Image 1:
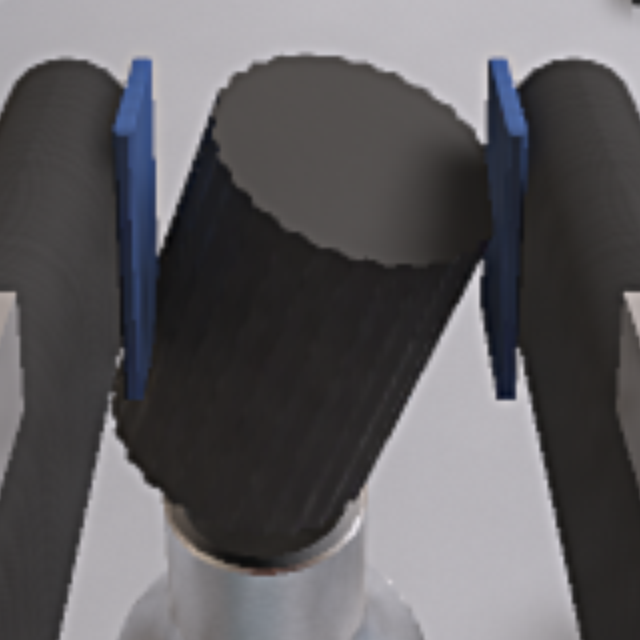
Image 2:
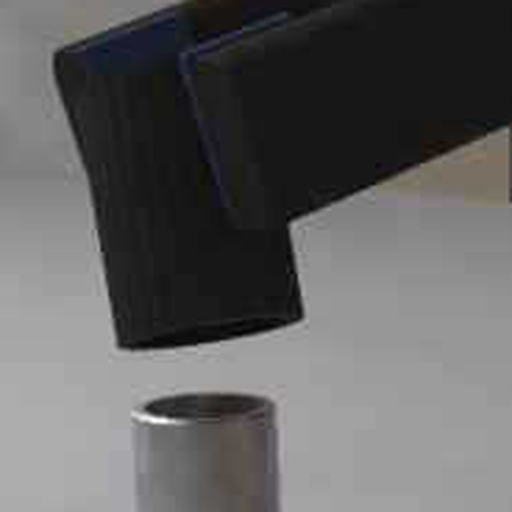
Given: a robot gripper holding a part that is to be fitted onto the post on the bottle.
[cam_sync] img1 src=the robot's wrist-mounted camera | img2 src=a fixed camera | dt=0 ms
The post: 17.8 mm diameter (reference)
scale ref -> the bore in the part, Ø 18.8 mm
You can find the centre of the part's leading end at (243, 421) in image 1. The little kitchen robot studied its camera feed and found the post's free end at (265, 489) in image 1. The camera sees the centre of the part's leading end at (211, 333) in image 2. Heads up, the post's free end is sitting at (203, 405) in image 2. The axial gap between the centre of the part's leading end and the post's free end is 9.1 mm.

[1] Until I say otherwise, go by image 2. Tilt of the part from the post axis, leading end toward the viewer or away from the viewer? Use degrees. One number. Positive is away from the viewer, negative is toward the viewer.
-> -16

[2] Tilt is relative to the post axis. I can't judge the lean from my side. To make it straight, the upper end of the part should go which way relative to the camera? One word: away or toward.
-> toward

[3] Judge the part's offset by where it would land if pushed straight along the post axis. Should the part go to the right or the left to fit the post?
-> It should go to the left.

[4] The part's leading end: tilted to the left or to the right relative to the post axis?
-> right

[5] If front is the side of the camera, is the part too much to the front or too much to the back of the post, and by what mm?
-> Too much to the front, 1 mm.

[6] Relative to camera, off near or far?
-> Near
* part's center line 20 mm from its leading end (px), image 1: (316, 253)
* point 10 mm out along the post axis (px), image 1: (263, 408)
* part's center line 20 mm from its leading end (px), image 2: (183, 169)
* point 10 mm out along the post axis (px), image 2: (200, 324)
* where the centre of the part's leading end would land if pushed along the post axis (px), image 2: (214, 407)
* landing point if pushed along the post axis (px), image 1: (245, 494)

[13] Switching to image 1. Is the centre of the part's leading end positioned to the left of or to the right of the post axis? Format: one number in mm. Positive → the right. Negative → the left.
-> -2

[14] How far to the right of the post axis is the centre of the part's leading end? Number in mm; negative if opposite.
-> -2
